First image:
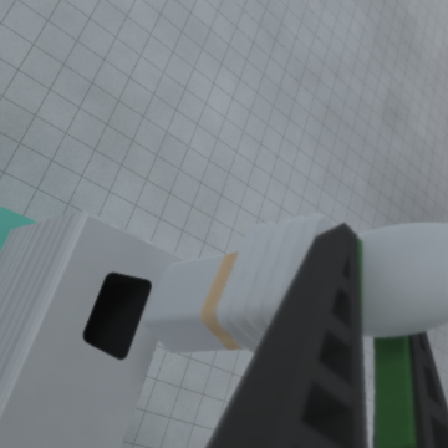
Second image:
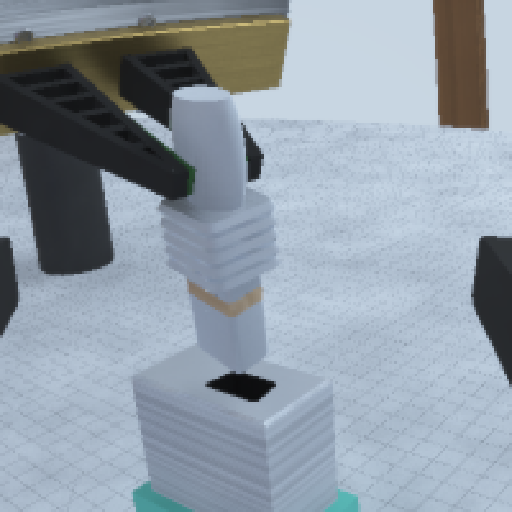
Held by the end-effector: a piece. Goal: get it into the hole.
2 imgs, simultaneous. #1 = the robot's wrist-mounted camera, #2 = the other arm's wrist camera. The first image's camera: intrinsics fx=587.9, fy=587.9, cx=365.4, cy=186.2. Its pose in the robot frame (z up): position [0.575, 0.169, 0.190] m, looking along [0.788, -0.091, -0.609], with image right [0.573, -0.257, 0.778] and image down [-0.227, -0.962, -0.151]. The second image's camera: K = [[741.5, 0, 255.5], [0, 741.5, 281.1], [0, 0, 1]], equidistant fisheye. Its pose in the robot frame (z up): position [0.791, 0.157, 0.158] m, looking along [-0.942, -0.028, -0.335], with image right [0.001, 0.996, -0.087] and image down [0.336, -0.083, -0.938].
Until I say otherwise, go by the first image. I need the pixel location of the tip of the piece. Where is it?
[172, 304]

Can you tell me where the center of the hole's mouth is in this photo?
[117, 312]

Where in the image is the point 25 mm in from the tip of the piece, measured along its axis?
[273, 292]

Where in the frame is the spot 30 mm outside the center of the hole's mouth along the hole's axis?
[210, 309]

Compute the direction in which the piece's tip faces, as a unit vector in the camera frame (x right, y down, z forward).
[-0.87, 0.18, 0.47]

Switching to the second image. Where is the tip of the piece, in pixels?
[234, 351]

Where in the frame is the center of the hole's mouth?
[242, 385]

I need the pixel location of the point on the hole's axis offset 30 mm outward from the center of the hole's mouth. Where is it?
[230, 266]

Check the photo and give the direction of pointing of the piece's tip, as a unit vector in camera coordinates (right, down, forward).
[0.09, 0.87, 0.49]

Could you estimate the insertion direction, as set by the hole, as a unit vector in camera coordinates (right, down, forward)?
[0.09, 0.94, 0.34]

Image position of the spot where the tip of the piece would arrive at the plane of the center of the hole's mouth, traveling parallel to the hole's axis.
[239, 395]

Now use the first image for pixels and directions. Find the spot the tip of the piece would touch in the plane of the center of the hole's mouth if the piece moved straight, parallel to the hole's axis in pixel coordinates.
[140, 306]

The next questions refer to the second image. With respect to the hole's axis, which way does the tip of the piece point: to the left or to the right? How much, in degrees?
1 degree right

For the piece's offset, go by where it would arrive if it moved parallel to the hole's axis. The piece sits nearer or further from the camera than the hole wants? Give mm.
Nearer, 5 mm.

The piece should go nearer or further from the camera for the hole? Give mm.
Further, 5 mm.

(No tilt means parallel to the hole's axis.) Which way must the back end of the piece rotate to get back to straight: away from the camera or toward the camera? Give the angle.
Away from the camera, 10°

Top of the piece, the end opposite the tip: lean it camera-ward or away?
Away

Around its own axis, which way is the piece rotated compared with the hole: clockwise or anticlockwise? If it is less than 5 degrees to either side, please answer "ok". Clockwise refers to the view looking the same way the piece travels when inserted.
Clockwise

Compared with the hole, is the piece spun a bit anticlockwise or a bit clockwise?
clockwise
